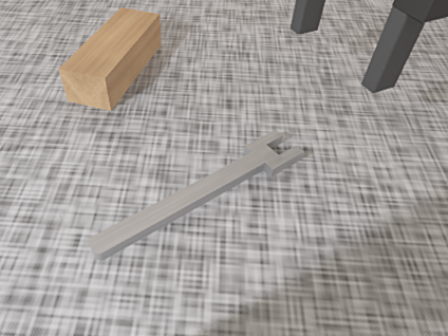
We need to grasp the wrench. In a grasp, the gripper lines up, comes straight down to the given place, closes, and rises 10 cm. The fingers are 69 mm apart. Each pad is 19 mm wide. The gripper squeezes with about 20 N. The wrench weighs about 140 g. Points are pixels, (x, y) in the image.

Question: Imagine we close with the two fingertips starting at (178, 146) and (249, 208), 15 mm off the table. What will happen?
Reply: The fingers miss it, and close on air.
